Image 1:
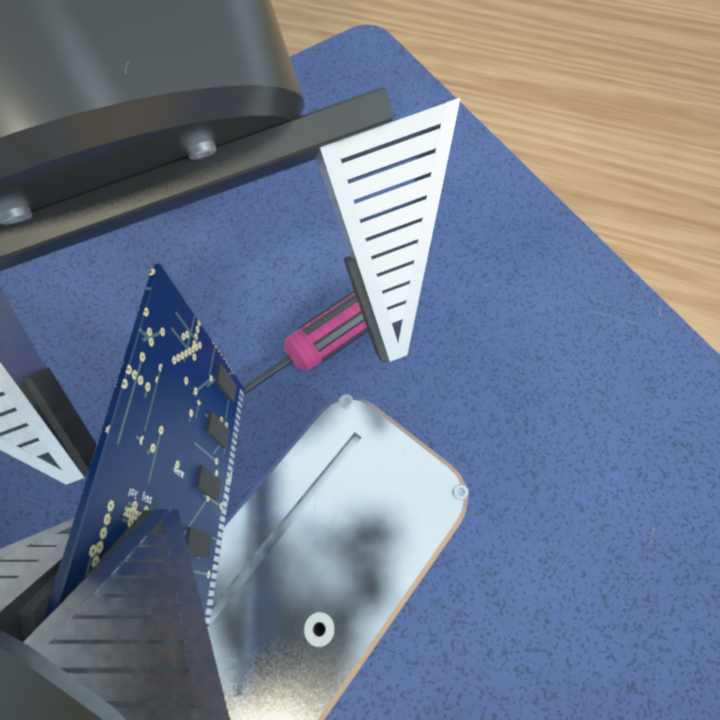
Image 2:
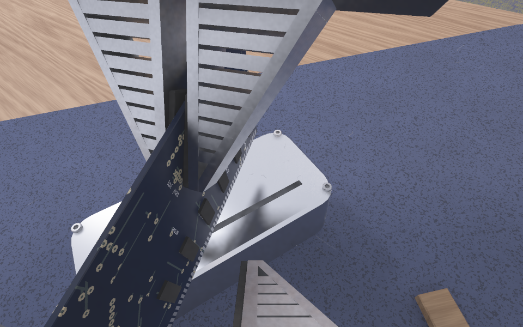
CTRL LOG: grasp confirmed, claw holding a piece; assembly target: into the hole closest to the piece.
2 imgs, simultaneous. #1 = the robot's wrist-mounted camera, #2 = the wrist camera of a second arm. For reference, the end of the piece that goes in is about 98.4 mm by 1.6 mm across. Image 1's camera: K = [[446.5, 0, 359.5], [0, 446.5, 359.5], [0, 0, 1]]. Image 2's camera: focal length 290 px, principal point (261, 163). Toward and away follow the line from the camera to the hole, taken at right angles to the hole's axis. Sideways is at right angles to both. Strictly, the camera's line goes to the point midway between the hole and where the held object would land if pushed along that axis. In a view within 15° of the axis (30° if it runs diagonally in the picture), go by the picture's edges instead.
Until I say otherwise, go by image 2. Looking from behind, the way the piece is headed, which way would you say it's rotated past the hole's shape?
Counterclockwise.
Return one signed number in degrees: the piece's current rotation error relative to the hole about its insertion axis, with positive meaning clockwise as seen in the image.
-39
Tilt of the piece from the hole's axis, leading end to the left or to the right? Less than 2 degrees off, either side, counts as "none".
Right
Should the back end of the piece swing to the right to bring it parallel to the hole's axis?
Yes
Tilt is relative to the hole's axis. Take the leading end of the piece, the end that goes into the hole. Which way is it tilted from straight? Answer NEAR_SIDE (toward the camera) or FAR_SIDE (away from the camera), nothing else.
FAR_SIDE
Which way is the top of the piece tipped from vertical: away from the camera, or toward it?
toward
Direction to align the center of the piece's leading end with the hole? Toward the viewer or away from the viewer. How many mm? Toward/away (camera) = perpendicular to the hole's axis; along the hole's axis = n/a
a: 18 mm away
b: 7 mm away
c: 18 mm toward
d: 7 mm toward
b
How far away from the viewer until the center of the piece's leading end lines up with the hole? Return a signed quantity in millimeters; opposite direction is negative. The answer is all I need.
7
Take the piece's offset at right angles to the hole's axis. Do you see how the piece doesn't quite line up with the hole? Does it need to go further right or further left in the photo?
It needs to go further left.
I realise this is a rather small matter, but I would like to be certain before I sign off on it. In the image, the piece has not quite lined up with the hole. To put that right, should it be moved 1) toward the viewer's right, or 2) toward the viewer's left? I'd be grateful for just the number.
2
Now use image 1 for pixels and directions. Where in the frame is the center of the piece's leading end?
(217, 554)
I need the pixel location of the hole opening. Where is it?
(252, 564)
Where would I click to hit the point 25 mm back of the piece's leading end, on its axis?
(177, 542)
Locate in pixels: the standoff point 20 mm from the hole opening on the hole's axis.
(232, 570)
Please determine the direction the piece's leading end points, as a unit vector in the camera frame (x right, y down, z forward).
[0.07, 0.49, 0.87]
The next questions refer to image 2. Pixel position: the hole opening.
(212, 229)
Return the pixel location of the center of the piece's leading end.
(214, 223)
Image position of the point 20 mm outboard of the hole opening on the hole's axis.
(203, 207)
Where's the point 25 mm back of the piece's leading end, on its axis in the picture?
(199, 200)
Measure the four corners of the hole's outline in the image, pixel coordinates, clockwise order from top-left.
(106, 283), (297, 181), (300, 185), (108, 290)
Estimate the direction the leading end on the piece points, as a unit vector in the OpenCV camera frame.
[0.07, 0.50, 0.86]
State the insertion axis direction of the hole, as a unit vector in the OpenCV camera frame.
[0.06, 0.63, 0.77]
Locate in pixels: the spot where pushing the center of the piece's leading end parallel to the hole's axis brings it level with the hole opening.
(220, 240)
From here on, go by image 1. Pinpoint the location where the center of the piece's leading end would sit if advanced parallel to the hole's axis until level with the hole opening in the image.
(233, 551)
